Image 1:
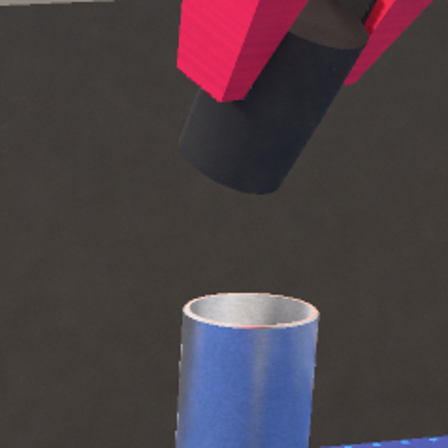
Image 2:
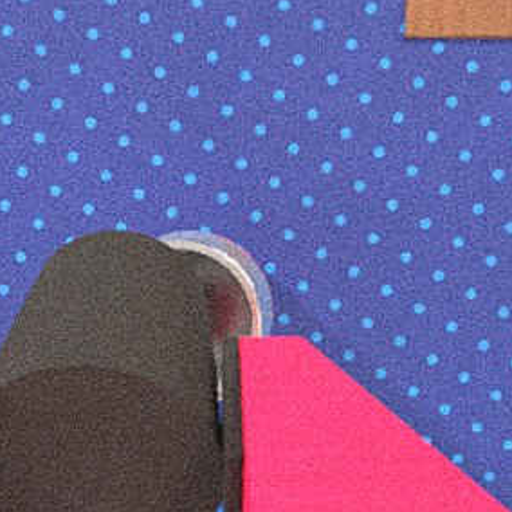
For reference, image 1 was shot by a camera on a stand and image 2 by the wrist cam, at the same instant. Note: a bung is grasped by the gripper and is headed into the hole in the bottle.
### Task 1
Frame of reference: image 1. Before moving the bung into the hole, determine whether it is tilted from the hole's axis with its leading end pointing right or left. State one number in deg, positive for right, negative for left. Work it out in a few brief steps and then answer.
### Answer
Leading end at (229, 162)
30 mm back along its center line: (295, 31)
If it were straight, that would be at (239, 10)
The difference has a component of 57.4 px right
At about 5.15 px/mm, that's 57.4 / 5.15 = 11.1 mm
Its rear end leans asin(11.1 / 30) = 22° that way, so its leading end points left
Answer: -22
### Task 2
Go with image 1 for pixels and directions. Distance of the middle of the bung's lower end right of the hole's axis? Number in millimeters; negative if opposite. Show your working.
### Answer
Leading end at (229, 162), hole at (250, 309)
Gap along the axis ≈ 31.0 mm
Pushed straight in, it lands at (220, 309)
Its miss has a component of 30.0 px left
Scale that way ≈ 4.8 px/mm
Offset = 30.0 / 4.8 = 6.2 mm
Answer: -6.2
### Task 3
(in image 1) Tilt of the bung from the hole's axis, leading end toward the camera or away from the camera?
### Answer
away
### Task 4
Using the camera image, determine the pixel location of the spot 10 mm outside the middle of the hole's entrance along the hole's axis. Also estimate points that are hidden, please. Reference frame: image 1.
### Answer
(253, 262)
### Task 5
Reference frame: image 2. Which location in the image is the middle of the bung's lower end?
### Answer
(120, 310)
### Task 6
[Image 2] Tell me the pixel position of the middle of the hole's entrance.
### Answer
(175, 327)
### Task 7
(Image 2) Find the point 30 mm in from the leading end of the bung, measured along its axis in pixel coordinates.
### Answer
(95, 452)
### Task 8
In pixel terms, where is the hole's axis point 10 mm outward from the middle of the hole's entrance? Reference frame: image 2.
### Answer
(170, 331)
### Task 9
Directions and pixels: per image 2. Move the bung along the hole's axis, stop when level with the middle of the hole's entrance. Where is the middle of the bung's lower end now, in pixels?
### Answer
(146, 301)
